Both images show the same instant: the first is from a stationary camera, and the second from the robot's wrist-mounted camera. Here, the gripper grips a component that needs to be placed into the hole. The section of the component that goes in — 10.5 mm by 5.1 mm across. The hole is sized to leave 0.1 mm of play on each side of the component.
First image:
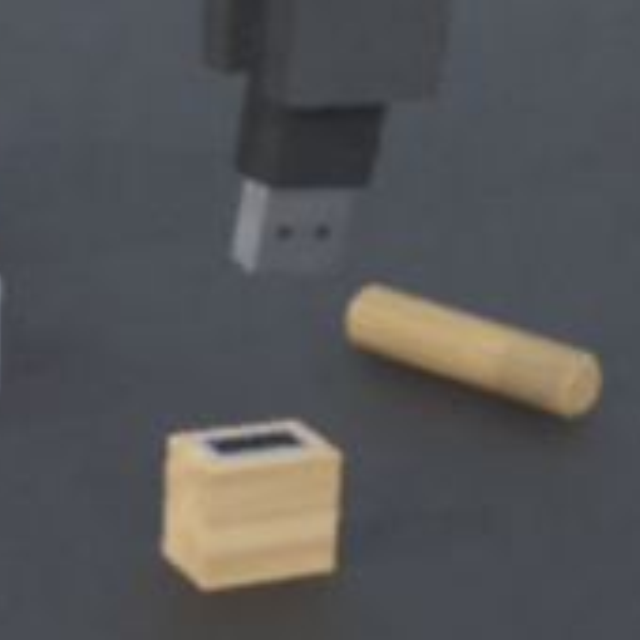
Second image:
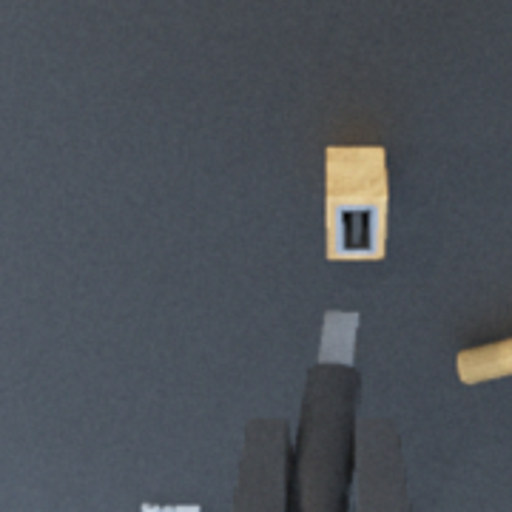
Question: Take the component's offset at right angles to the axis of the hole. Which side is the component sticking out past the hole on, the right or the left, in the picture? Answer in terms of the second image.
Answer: left
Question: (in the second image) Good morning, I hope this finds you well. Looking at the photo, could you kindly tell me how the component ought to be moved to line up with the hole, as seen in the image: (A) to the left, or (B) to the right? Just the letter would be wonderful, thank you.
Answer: B
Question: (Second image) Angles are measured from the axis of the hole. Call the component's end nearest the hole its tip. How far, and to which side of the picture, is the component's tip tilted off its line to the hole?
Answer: 6.9° to the right
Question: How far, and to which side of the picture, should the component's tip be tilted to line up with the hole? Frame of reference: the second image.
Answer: 6.9° to the left
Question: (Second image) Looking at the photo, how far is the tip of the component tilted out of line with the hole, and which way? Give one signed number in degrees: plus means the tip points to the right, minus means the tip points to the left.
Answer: 6.9°
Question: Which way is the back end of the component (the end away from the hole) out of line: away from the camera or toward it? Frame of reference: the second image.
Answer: Away from the camera
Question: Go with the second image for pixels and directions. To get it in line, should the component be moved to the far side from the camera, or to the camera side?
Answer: To the camera side, 0.9 mm.
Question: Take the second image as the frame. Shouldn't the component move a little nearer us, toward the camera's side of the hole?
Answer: Yes
